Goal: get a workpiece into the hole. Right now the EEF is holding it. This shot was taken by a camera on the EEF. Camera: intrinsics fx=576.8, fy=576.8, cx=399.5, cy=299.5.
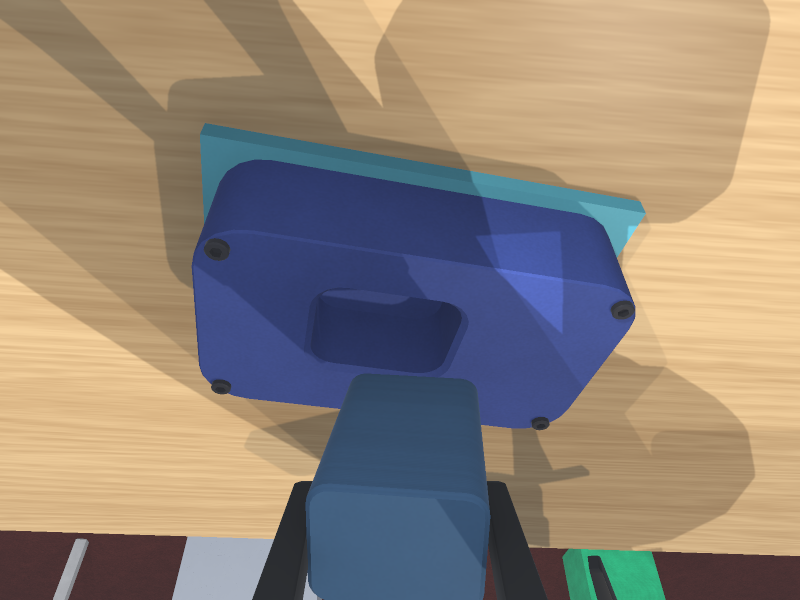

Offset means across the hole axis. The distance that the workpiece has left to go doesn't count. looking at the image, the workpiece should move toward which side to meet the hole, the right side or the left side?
the left side
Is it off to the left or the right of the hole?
right
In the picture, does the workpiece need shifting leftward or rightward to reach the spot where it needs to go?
It needs shifting leftward.
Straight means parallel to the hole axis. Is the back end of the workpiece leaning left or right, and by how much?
Left, 5°
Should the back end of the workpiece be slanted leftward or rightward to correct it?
It should be slanted rightward.
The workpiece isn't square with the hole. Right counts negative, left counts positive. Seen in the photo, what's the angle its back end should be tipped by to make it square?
-5°
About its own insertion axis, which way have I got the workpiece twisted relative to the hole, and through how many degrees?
Counterclockwise, through 12 degrees.
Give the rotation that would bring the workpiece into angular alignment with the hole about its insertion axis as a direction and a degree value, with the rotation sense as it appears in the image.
clockwise 12 deg
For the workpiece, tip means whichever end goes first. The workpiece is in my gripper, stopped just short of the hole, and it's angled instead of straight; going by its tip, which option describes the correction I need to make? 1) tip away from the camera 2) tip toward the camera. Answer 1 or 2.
2
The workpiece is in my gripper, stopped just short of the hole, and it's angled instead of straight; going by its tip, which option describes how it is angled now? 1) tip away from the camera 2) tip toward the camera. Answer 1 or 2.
1
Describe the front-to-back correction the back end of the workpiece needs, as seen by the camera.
Leaning away from the camera
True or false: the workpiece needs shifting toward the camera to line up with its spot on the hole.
True
